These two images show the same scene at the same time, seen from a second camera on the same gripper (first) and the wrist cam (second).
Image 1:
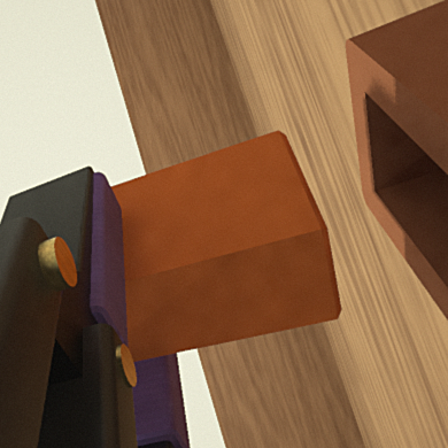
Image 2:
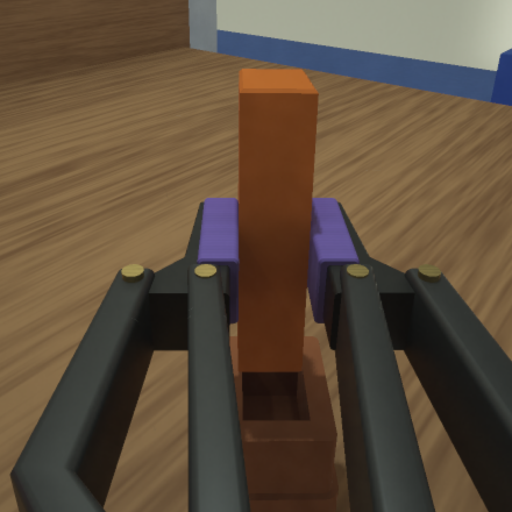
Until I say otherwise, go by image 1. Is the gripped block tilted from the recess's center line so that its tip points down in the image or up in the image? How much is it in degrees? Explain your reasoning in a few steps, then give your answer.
Tip at (312, 217)
20 mm back along its center line: (186, 251)
If it were straight, that would be at (187, 256)
The difference has a component of 4.5 px up in the image
At about 5.97 px/mm, that's 4.5 / 5.97 = 0.8 mm
Its rear end leans asin(0.8 / 20) = 2° that way, so its tip points down in the image
Answer: Down, 2 degrees
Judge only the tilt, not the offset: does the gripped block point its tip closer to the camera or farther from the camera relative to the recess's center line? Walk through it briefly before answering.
If it were straight, the gripped block would be seen about 82° from end-on
It's seen about 85° from end-on
Its rear end leans 85 - 82 = 3° farther from the camera, so its tip points closer to the camera
Answer: Closer
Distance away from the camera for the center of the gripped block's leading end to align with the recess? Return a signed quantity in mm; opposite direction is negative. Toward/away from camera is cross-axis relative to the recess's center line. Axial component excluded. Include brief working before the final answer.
Image 1: tip at (312, 217), recess at (409, 191)
Image 2: tip at (267, 342), recess at (273, 382)
Let g be the gap along the axis, d the offset away from image 1's camera, and s the offset downward in image 1
s ≈ -0.6 mm
In image 1 it looks 13.1 mm out along the axis: 0.96 g + 0.28 d = 13.1
In image 2 it looks -2.4 mm across the axis (right is positive): -0.71 d - 0.71 s = -2.4
Solving: g = 12.5 mm, d = 4.0 mm
Answer: -4.0
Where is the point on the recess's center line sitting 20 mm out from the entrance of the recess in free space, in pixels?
(265, 236)
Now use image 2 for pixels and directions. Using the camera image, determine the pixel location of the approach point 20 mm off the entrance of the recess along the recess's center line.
(275, 330)
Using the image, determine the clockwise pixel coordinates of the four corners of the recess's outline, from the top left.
(241, 350), (299, 350), (310, 420), (242, 420)
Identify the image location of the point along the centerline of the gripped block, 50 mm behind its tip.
(271, 187)
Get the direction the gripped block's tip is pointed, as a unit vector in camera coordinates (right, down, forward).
[-0.01, 0.93, 0.37]
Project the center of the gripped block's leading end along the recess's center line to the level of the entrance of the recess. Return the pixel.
(266, 374)
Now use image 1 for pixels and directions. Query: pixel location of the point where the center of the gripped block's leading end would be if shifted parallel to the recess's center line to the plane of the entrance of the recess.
(399, 189)
